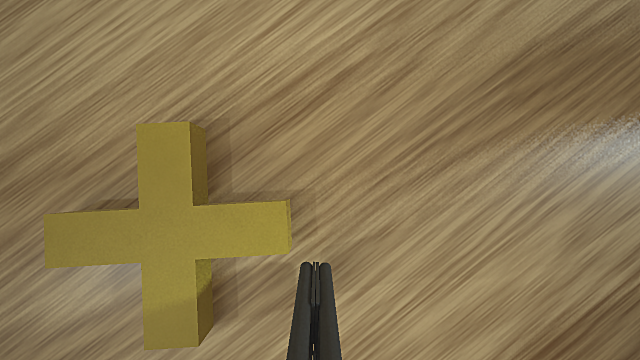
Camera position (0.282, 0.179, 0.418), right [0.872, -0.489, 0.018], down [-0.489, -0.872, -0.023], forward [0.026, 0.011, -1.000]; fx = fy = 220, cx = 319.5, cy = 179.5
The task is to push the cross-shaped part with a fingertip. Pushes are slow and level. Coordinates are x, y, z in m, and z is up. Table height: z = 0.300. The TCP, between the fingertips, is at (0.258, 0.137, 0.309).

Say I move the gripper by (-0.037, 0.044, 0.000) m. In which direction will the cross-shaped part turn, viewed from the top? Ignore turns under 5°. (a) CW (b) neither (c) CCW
c

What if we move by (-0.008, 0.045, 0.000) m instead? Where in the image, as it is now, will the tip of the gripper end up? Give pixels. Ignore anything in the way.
(255, 213)

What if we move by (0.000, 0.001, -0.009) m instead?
(313, 275)

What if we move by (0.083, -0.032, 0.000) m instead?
(491, 256)
